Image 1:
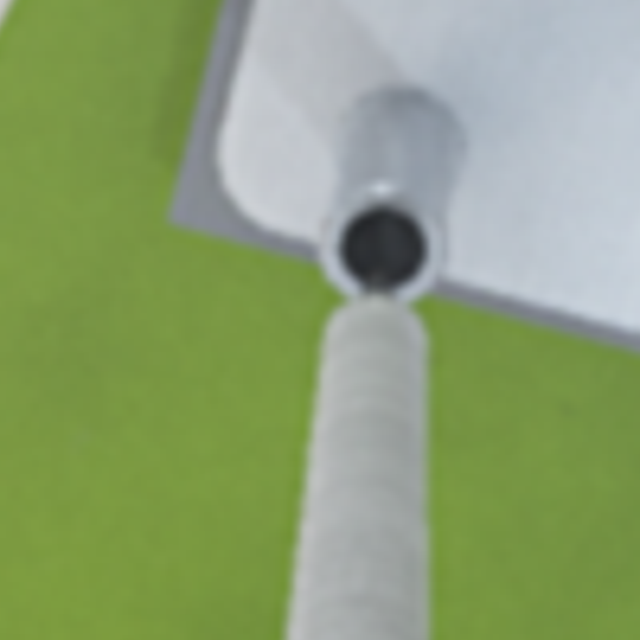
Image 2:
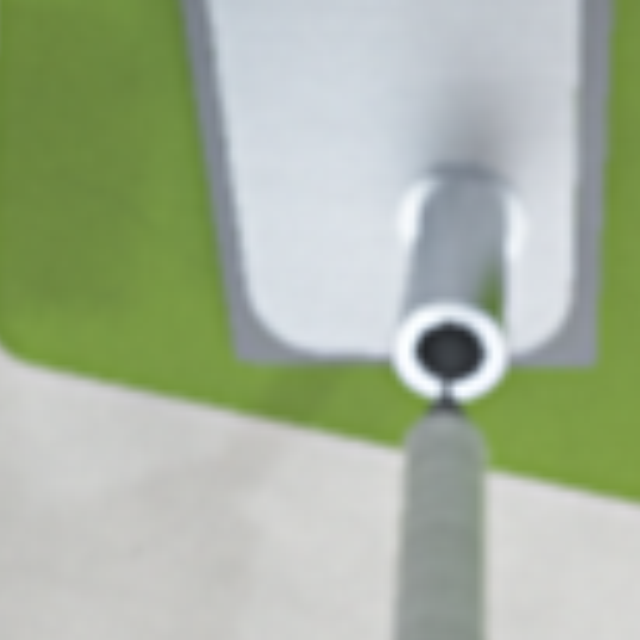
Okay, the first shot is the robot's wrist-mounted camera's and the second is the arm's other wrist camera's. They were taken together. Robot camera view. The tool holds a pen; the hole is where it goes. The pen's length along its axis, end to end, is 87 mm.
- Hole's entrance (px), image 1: (383, 249)
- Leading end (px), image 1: (378, 275)
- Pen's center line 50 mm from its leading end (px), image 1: (362, 562)
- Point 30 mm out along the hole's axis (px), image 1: (364, 365)
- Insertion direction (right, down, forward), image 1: [0.02, -0.24, 0.97]
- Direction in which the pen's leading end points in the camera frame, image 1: [-0.02, -0.30, 0.95]
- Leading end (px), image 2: (446, 385)
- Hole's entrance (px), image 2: (449, 352)
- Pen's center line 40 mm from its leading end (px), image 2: (441, 580)
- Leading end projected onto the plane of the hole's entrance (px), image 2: (449, 352)
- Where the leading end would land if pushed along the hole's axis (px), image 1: (383, 249)
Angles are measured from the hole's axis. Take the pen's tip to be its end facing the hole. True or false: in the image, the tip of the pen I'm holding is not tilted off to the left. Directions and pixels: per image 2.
False
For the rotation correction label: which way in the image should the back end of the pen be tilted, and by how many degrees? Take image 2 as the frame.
Left, 2°
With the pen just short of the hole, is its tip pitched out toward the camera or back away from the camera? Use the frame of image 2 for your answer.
Back away from the camera
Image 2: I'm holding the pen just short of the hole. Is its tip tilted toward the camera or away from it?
Away from the camera.
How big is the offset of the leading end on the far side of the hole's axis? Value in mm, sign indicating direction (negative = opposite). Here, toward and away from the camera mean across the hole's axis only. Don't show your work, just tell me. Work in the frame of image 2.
0.0
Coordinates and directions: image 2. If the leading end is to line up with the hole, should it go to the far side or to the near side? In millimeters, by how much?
0.0 mm
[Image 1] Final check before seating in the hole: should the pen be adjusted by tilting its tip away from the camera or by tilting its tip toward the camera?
It should be adjusted by tilting its tip 3° away from the camera.
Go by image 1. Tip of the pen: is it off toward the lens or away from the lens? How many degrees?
Toward the lens, 3°
